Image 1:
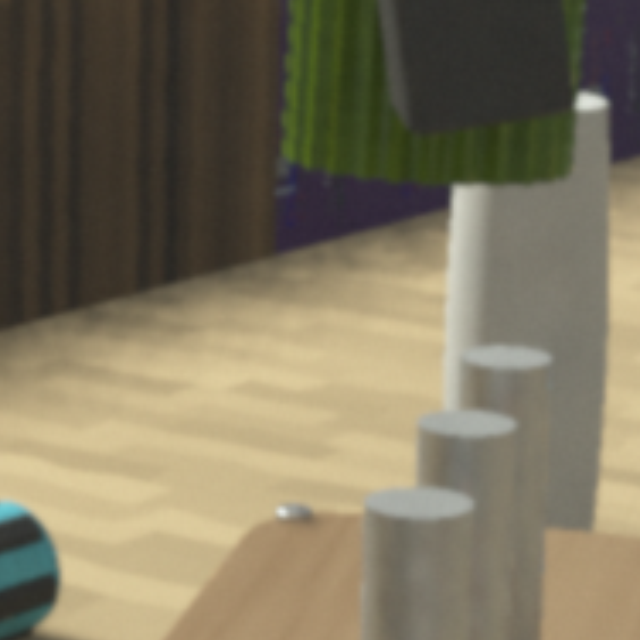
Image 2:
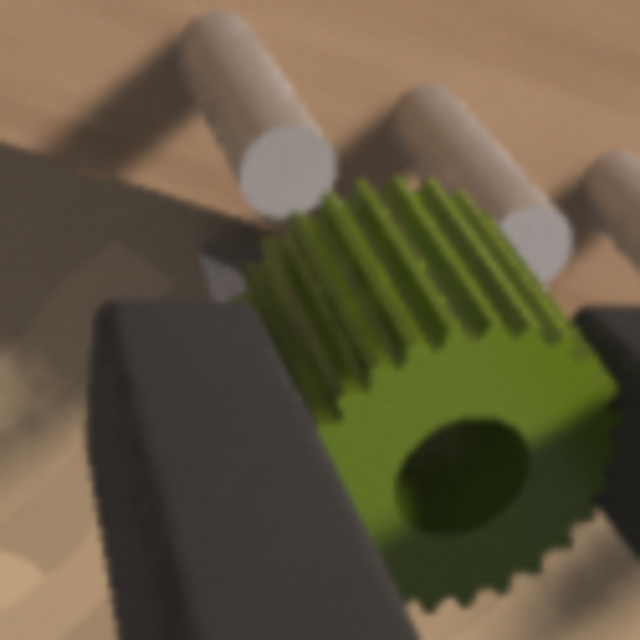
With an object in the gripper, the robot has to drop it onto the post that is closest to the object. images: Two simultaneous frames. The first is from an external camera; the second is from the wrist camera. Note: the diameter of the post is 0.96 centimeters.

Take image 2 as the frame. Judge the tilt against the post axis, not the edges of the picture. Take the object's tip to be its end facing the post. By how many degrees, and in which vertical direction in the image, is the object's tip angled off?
2° up
